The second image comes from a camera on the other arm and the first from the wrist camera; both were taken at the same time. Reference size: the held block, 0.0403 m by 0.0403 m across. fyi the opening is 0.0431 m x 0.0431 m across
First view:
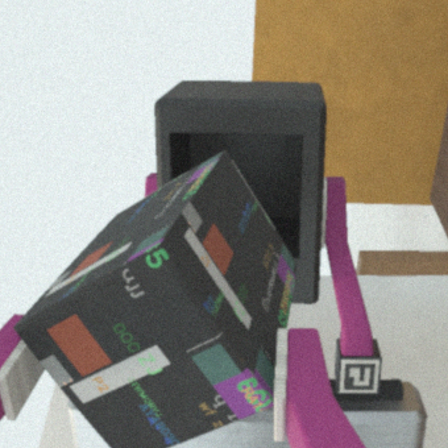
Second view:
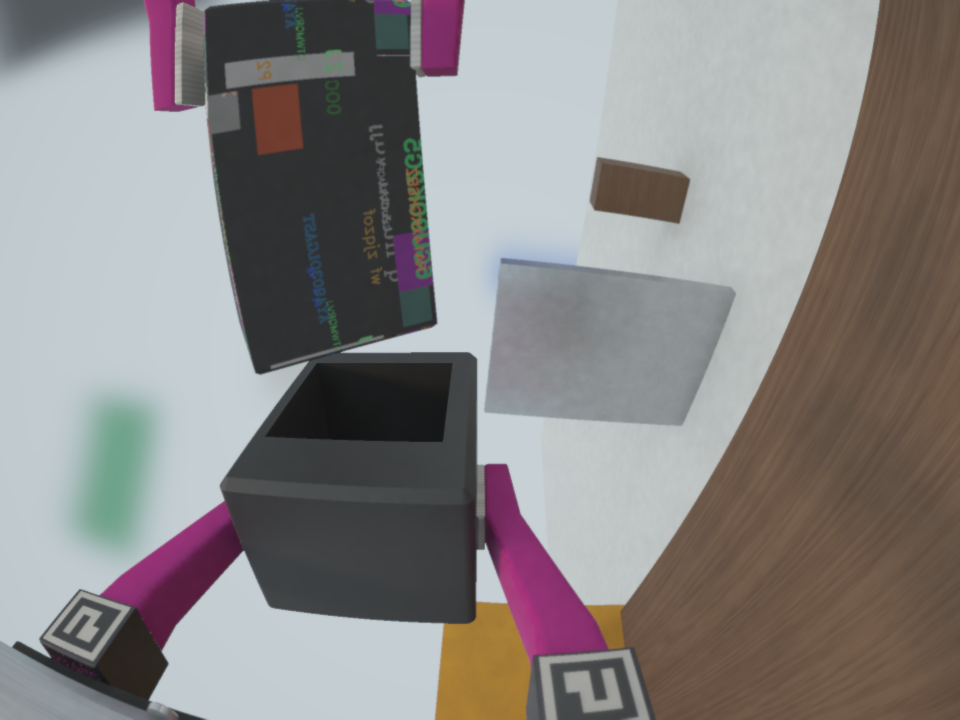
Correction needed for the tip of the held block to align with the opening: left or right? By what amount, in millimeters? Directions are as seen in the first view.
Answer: right, 4.9 mm
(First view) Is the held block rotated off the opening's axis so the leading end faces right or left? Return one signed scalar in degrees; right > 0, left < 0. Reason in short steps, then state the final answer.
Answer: Leading end at (205, 237)
50 mm back along its center line: (163, 319)
If it were straight, that would be at (177, 320)
The difference has a component of 13.5 px left
At about 4.34 px/mm, that's 13.5 / 4.34 = 3.1 mm
Its tail end leans asin(3.1 / 50) = 4° that way, so its leading end points right
Answer: 4
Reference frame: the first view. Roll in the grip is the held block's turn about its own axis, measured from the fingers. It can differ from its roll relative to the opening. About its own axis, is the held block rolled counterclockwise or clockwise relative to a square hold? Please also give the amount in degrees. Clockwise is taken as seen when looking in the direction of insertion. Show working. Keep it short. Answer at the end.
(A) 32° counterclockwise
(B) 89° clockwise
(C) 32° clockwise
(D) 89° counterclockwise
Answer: Across its leading end, its midline runs from (171, 184) to (239, 288)
Square in the fingers, that would run from (204, 176) to (207, 294)
So it's rolled about 32° counterclockwise
Answer: A
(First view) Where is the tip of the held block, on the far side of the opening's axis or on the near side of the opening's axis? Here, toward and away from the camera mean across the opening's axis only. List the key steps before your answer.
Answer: The first view: leading end at (205, 237), opening at (235, 197)
The second view: leading end at (326, 326), opening at (368, 396)
Let g be the gap along the axis, d the offset away from the first view's camera, and s the offset to the right in the first view
s ≈ -4.9 mm
In the first view it looks 14.3 mm out along the axis: 0.33 g + 0.94 d + 0.03 s = 14.3
In the second view it looks 17.7 mm out along the axis: 0.89 g - 0.39 d - 0.25 s = 17.7
Solving: g = 21.9 mm, d = 7.7 mm
Answer: far side
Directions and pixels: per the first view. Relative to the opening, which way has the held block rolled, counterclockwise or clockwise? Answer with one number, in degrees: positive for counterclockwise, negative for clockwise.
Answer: 32
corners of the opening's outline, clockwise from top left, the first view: (169, 132), (303, 134), (299, 258), (174, 255)
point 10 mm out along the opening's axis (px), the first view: (232, 207)
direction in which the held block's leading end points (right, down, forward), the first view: [0.06, -0.34, 0.94]
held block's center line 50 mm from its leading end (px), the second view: (298, 116)
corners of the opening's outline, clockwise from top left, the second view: (316, 362), (452, 363), (442, 442), (264, 436)
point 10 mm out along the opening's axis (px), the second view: (364, 361)
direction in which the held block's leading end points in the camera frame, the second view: [0.06, 0.91, 0.40]
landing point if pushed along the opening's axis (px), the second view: (337, 406)
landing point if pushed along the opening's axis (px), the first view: (214, 213)
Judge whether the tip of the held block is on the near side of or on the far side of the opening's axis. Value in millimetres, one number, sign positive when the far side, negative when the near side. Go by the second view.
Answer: -3.5
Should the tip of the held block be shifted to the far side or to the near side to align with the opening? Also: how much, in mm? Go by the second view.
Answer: far side, 3.5 mm
